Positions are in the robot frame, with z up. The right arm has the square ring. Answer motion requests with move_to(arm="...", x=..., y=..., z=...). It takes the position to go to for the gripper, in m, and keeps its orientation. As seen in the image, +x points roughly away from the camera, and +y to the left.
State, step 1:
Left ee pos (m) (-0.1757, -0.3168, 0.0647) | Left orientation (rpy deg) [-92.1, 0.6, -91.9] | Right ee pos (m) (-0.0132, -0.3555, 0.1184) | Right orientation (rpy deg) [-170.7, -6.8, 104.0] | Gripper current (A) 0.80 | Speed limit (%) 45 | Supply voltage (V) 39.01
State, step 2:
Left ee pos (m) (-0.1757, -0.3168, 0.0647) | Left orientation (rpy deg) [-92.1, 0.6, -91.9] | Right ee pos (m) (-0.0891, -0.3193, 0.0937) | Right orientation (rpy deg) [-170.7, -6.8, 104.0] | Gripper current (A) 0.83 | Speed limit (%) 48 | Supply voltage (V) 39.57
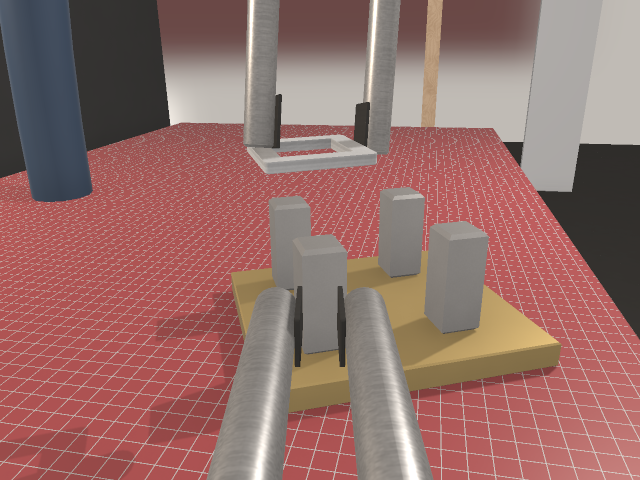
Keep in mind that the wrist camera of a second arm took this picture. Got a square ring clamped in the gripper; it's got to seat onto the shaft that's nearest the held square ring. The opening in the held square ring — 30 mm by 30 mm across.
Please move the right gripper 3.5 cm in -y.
move_to(arm="right", x=-0.0891, y=-0.3543, z=0.0937)
